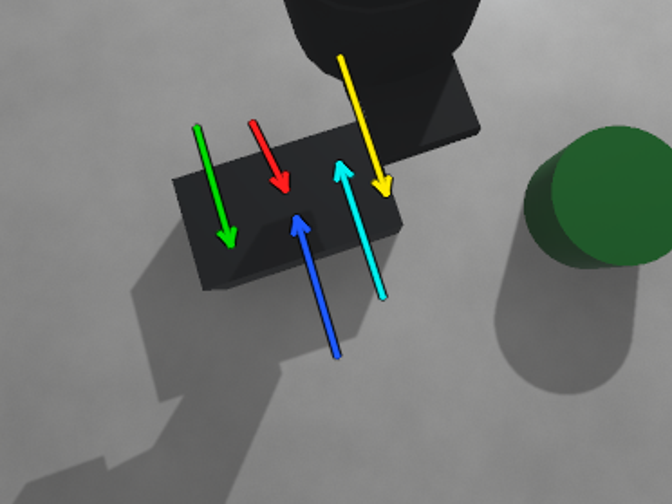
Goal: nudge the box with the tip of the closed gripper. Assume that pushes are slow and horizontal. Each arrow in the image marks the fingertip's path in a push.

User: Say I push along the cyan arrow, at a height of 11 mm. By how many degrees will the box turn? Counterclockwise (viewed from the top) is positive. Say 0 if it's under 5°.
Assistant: 50
